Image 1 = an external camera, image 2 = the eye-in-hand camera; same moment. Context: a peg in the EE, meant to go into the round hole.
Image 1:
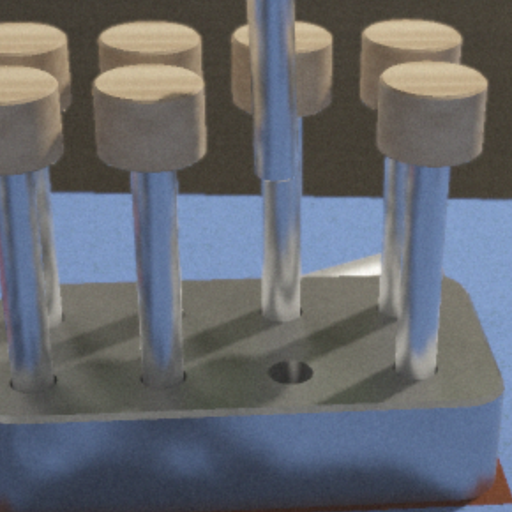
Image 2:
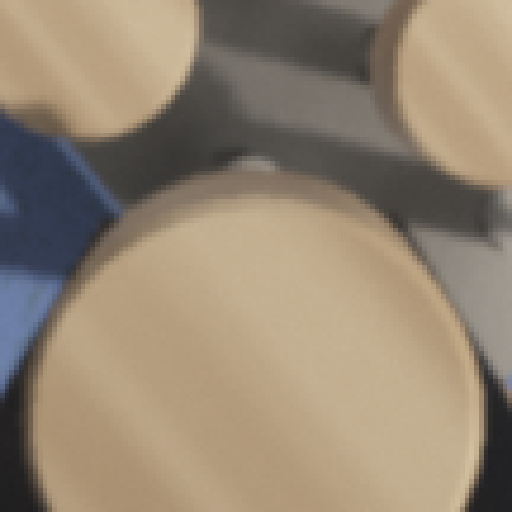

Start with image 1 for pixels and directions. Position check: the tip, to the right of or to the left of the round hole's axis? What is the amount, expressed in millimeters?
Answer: 3 mm left
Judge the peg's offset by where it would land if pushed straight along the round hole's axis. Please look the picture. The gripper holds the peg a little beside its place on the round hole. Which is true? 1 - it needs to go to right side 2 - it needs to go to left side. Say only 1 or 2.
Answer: 1
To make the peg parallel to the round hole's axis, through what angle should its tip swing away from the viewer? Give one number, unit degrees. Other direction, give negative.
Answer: -3
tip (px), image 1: (277, 173)
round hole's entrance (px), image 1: (290, 372)
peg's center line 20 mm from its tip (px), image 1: (273, 67)
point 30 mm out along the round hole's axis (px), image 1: (291, 232)
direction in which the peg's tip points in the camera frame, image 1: [0.01, 0.82, 0.57]
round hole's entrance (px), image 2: (231, 185)
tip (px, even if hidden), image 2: (249, 200)
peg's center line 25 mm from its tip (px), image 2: (250, 238)
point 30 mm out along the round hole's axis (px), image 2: (247, 216)
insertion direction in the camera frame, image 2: [0.00, -0.09, 1.00]
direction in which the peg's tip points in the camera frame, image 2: [0.07, -0.09, 0.99]
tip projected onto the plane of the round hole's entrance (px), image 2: (227, 161)
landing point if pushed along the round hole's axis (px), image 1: (277, 369)
